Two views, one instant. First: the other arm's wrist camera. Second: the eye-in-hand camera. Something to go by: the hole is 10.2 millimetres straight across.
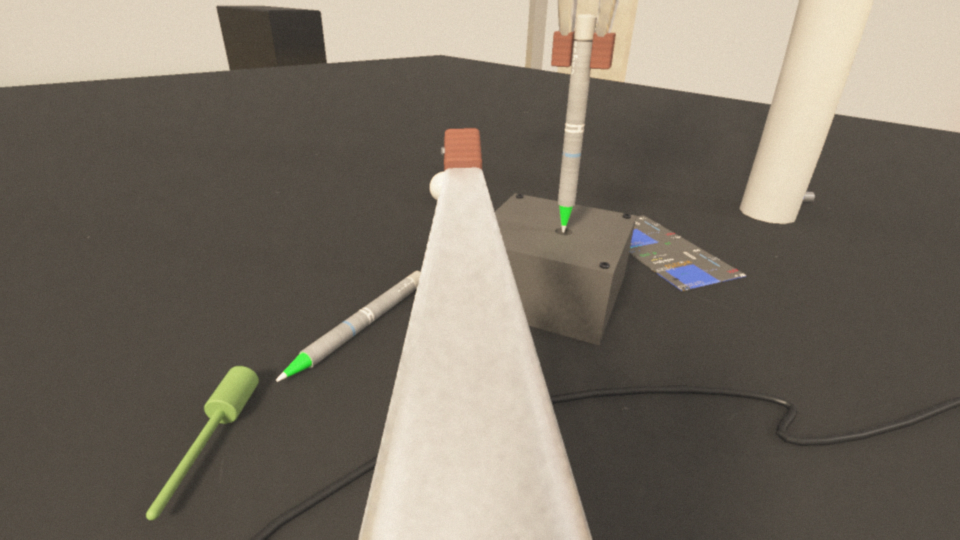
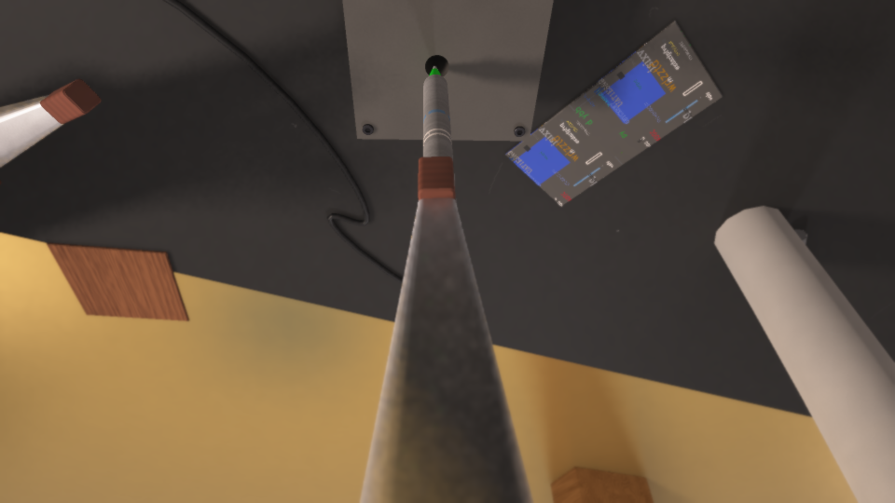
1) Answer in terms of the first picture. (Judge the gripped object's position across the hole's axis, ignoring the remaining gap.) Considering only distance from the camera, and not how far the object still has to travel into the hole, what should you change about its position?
Move it farther from the camera

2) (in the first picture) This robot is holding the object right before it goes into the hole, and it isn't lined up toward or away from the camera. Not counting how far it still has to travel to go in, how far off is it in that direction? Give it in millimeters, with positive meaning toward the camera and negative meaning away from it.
+0.9 mm

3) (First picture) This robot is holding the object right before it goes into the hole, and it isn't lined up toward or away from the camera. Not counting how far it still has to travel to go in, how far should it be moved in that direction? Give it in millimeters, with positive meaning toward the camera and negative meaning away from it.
-0.9 mm
